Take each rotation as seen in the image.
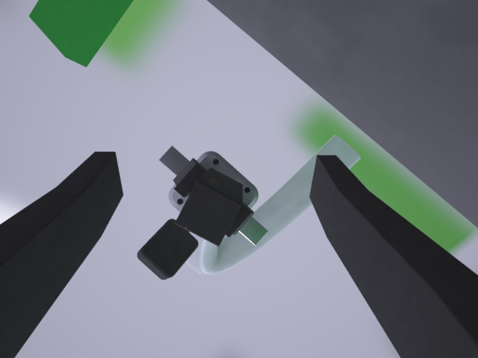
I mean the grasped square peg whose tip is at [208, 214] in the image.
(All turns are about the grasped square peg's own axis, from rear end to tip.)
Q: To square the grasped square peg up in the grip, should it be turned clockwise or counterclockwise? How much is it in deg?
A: 13° clockwise
